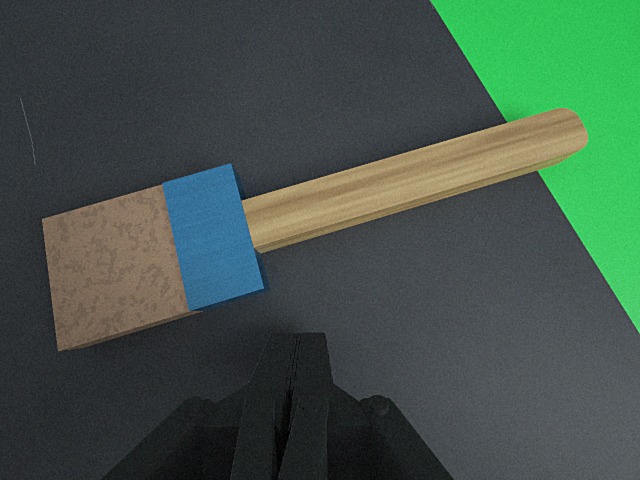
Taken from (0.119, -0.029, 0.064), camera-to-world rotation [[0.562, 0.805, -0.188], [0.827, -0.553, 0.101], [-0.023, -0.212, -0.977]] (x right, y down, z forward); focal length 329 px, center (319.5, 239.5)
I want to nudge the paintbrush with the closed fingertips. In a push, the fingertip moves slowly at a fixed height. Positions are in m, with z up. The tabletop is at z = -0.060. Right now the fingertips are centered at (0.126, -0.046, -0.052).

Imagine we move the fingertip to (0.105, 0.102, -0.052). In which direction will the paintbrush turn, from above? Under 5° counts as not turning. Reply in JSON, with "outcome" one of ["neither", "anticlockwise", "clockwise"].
{"outcome": "anticlockwise"}

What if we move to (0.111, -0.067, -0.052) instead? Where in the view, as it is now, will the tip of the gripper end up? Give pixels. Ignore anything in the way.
(223, 356)
